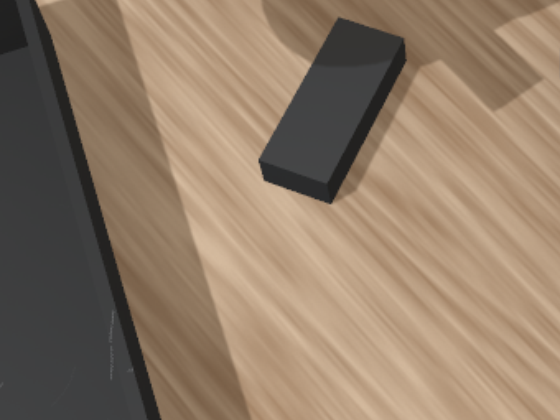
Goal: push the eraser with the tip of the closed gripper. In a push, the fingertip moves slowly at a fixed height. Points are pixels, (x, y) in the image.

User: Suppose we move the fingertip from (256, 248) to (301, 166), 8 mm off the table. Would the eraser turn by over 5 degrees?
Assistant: No
